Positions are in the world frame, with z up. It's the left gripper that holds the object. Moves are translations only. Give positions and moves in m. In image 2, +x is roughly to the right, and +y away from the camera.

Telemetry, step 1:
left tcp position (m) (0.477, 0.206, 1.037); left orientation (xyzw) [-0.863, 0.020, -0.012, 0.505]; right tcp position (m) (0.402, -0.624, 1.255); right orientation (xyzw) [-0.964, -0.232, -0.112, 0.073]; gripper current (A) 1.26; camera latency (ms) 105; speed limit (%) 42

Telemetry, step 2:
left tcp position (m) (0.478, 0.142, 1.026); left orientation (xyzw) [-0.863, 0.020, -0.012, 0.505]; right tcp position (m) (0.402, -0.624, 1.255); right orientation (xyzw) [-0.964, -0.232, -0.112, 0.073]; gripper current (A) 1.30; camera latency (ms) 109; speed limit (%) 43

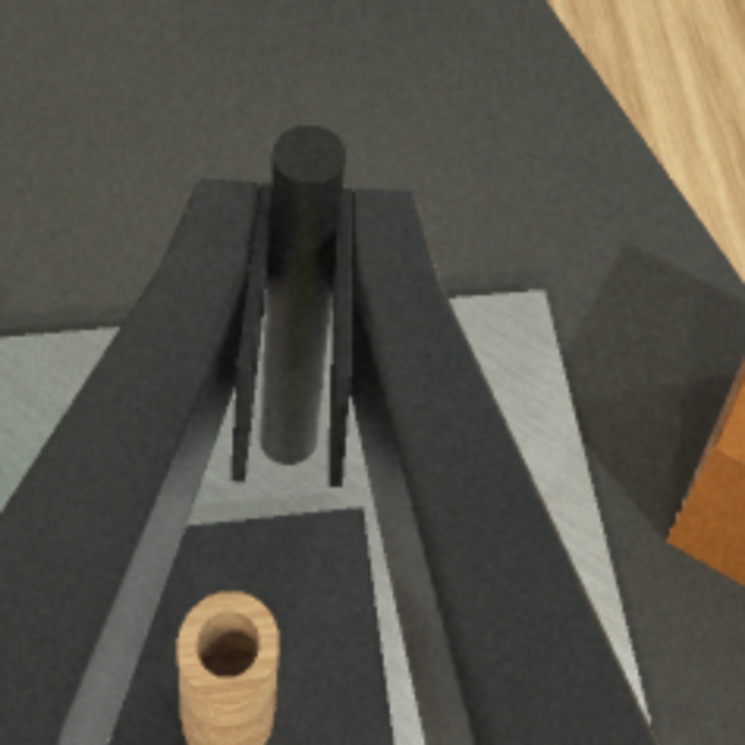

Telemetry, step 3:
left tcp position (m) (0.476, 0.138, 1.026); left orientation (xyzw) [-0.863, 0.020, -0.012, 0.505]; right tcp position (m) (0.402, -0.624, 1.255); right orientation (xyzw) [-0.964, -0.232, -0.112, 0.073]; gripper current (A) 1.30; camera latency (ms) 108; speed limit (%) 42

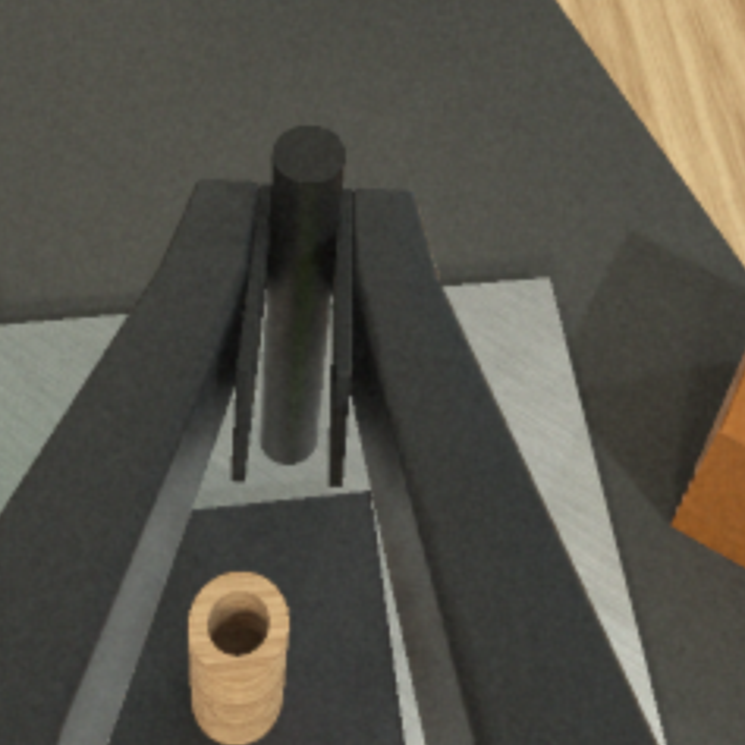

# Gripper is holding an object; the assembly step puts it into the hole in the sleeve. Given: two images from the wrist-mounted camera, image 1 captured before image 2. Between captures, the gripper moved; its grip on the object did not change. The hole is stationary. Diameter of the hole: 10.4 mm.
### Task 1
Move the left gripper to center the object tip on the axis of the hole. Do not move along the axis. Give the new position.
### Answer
(0.470, 0.134, 1.026)
